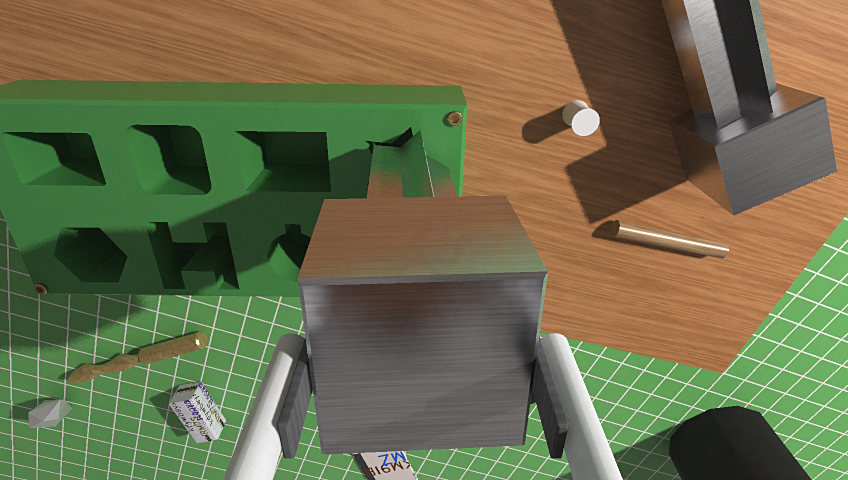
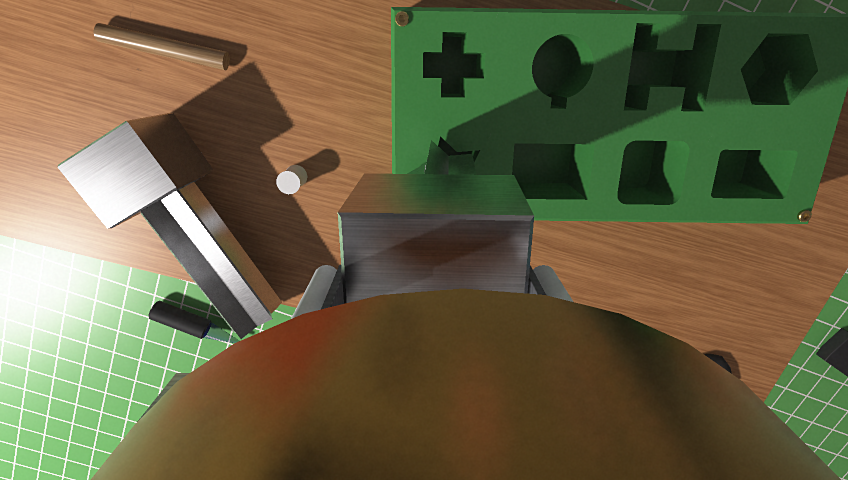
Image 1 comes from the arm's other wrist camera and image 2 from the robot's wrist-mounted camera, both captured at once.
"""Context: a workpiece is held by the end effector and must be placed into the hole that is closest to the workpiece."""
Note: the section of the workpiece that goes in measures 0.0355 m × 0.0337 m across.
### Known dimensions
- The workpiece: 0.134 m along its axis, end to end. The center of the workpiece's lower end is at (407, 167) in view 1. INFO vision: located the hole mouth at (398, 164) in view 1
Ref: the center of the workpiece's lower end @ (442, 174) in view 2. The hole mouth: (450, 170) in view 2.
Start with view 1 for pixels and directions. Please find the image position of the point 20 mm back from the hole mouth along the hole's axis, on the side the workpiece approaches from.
(396, 179)
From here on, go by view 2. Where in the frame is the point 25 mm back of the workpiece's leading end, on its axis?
(441, 187)
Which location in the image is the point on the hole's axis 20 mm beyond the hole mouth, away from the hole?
(452, 179)
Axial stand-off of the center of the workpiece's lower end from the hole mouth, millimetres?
6.6 mm
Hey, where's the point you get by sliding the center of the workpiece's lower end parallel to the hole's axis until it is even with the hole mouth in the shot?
(441, 171)
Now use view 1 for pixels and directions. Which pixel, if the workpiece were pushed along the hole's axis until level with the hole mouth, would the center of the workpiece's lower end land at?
(408, 162)
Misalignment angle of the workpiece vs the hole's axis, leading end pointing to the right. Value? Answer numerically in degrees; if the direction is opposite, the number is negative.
-3
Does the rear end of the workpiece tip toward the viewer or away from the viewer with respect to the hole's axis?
Toward
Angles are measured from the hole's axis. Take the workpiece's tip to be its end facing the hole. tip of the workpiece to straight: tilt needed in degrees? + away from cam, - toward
-2°
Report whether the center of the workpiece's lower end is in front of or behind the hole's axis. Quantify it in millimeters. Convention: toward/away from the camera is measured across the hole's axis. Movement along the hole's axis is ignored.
1.1 mm in front
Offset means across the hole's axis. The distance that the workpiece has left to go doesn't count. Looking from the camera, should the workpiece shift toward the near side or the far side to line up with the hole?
Far side
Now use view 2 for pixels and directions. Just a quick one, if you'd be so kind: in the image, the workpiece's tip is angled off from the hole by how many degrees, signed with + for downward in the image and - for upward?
-2°
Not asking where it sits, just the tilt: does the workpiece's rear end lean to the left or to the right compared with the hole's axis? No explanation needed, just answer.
Left
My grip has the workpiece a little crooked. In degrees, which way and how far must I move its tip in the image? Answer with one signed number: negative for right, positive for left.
3°
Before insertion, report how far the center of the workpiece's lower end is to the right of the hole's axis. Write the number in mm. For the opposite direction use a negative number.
-4.6
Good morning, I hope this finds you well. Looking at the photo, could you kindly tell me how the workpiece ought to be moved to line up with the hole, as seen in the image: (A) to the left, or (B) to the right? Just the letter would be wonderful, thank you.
B
